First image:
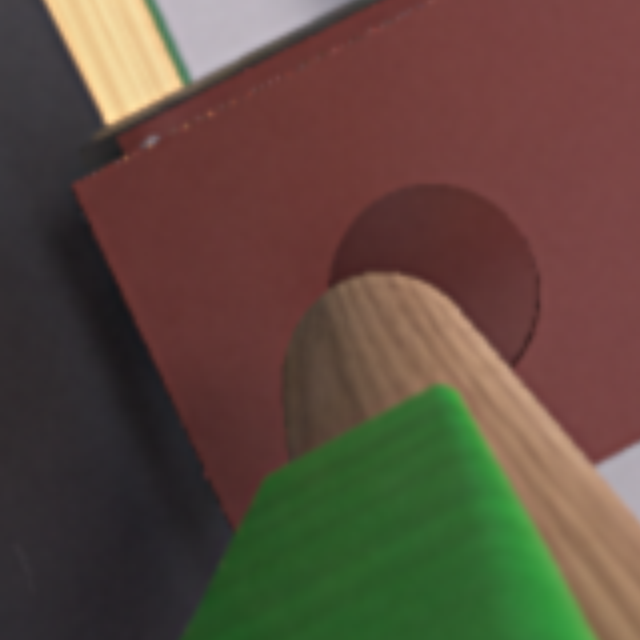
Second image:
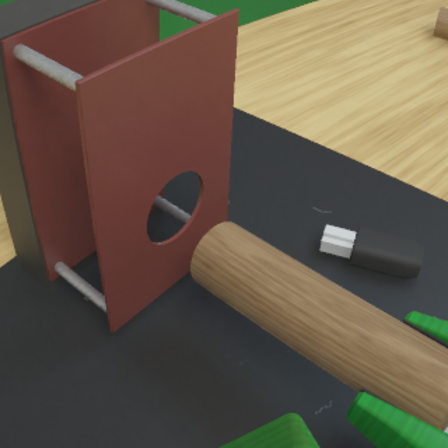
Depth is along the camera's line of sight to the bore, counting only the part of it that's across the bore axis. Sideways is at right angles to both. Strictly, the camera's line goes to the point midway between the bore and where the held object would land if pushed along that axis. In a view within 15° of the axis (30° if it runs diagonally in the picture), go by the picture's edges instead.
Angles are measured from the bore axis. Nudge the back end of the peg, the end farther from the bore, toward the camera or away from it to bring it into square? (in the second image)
Away from it
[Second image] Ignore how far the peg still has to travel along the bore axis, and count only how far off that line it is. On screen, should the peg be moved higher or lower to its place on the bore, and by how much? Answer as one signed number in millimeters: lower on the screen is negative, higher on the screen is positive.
+6 mm
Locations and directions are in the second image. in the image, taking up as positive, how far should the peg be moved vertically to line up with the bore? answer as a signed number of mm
+6 mm
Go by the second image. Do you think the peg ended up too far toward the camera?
No
